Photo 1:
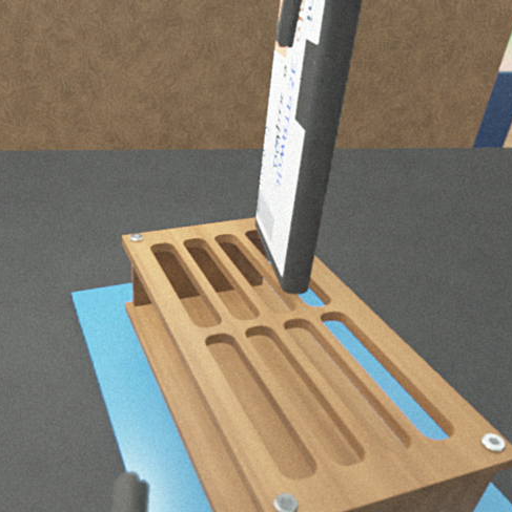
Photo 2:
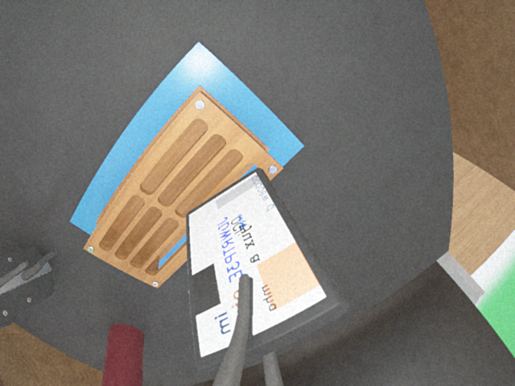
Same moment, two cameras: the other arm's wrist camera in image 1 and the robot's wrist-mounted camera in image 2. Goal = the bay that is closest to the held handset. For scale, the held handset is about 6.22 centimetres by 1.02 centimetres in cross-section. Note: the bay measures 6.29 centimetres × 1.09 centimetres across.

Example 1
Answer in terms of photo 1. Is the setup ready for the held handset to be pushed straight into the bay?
No. Twist the held handset 14.6 degrees counterclockwise, as seen from its rear end. Move the held handset 3 mm right and 1 mm to the near side. Then guide it straight in.

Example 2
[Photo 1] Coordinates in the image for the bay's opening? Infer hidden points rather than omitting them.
(284, 264)

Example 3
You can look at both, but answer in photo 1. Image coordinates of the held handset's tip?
(278, 255)

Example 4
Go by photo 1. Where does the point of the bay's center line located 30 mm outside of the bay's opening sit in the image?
(294, 196)

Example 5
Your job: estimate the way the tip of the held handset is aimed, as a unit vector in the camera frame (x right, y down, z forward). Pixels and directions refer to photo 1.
[-0.03, 0.82, 0.57]

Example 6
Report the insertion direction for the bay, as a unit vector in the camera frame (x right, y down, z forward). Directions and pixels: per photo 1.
[-0.02, 0.80, 0.59]

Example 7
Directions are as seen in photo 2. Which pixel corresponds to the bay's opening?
(223, 197)

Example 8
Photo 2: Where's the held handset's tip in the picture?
(224, 196)

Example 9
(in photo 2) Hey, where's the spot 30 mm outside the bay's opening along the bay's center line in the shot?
(228, 223)

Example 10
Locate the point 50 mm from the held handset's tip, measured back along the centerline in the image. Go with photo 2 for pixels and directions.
(238, 244)

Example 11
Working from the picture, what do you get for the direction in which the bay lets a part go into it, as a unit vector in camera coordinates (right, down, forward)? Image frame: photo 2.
[-0.21, -0.50, 0.84]

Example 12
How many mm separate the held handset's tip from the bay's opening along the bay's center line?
3 mm

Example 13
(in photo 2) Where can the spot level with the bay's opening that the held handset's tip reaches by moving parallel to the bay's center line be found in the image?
(224, 193)

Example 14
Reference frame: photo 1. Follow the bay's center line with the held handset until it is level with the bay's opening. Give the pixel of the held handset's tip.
(277, 261)

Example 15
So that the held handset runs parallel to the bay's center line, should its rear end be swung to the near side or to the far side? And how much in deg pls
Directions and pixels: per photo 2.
Far side, 0.5 degrees
